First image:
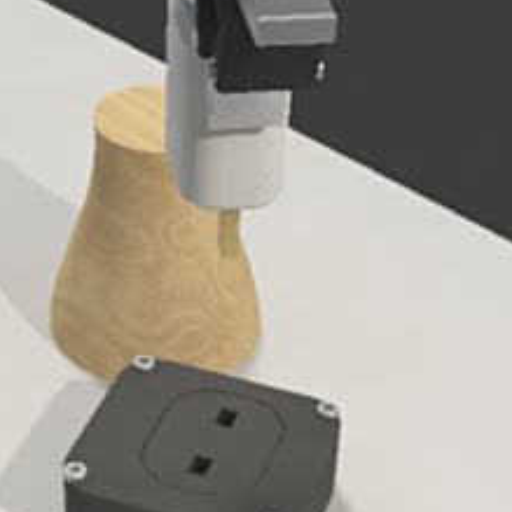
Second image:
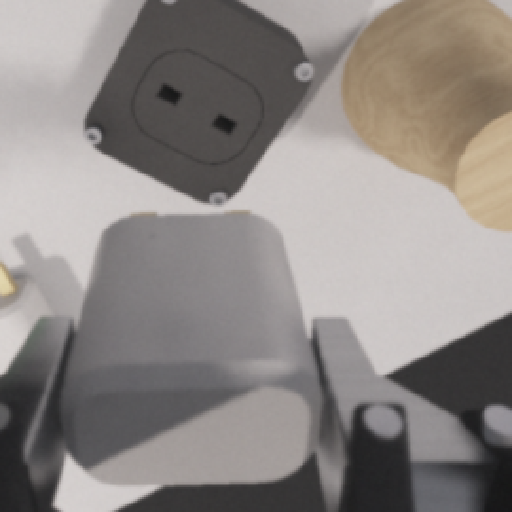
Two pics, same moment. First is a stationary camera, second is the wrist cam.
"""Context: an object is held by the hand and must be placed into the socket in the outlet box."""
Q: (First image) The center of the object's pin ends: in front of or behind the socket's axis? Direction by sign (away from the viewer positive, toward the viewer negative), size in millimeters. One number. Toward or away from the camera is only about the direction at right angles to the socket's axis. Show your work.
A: The first image: tip at (219, 229), socket at (213, 441)
The second image: tip at (190, 217), socket at (197, 109)
Let g be the gap along the axis, d the offset away from the first image's camera, and s the offset to the right in the first image
s ≈ -0.4 mm
In the first image it looks 53.9 mm out along the axis: 0.75 g + 0.66 d = 53.9
In the second image it looks 0.1 mm across the axis (right is positive): 0.99 d - 0.13 s = 0.1
Solving: g = 71.8 mm, d = 0.0 mm
Answer: 0.0
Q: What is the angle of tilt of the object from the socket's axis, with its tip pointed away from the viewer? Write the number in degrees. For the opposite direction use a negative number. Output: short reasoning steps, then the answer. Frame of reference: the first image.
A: Tip at (219, 229)
20 mm back along its center line: (222, 159)
If it were straight, that would be at (221, 161)
The difference has a component of 1.9 px away from the viewer
At about 2.19 px/mm, that's 1.9 / 2.19 = 0.9 mm
Its tail end leans asin(0.9 / 20) = 3° that way, so its tip points toward the viewer
Answer: -3
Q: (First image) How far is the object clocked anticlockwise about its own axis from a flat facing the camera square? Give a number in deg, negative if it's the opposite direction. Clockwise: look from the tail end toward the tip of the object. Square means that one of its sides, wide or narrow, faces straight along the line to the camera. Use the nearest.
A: 12
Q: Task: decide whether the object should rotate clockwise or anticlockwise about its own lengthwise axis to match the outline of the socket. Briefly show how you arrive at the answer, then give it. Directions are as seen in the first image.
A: Across its tip, its midline runs from (211, 229) to (227, 228)
Matched to the socket, that would run from (212, 227) to (226, 231)
So it's rolled about 30° anticlockwise
Answer: Clockwise
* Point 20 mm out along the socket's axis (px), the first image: (215, 386)
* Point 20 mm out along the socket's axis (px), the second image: (196, 132)
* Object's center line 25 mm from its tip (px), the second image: (191, 287)
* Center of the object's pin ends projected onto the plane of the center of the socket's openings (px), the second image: (197, 108)
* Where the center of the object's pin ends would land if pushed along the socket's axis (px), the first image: (212, 440)
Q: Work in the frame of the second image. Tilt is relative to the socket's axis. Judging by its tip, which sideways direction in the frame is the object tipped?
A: Left
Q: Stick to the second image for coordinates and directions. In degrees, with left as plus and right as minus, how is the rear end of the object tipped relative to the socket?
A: -2°
